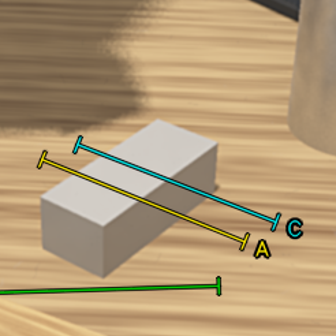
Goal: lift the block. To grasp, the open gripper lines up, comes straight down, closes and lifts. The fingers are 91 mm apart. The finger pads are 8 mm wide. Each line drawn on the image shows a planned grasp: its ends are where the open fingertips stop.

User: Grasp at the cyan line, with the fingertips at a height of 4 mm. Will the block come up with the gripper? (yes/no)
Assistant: yes
